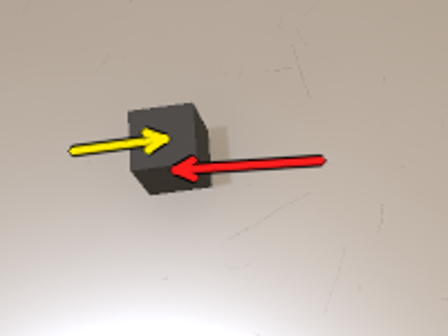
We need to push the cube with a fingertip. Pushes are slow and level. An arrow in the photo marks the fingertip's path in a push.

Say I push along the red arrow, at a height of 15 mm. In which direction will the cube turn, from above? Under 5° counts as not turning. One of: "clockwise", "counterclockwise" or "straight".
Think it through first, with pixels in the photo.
The push goes from (320, 160) to (175, 170).
In the photo, it goes mostly left.
The center of mass is at (170, 149). Projected to the push's height, it's at (166, 143).
The push's line passes below the center of mass.
Pushing left, below the center of mass, turns it clockwise.
Answer: clockwise
